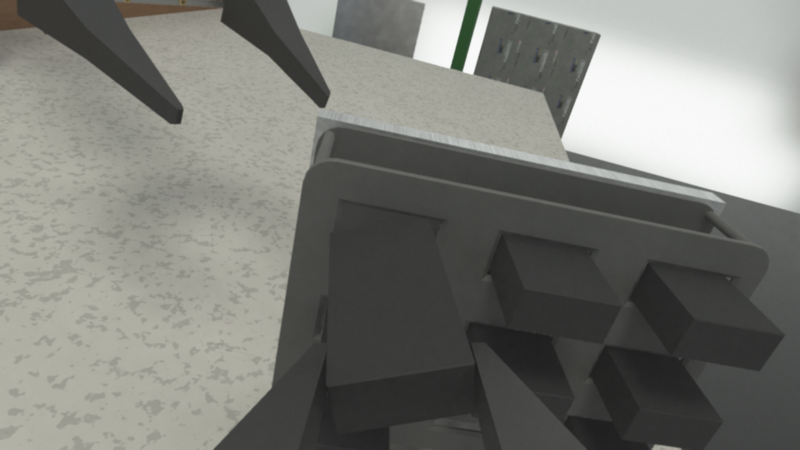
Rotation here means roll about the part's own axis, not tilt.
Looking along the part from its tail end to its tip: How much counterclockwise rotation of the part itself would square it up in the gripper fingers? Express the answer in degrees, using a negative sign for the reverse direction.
-6
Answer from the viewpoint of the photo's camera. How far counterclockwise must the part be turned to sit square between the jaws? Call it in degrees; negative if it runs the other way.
-6
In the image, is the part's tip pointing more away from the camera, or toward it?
Away
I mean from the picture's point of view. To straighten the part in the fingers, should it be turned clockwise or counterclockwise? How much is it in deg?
Clockwise, 6°
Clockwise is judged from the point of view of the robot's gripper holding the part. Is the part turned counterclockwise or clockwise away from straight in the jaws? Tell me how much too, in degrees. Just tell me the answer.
Counterclockwise, 6°
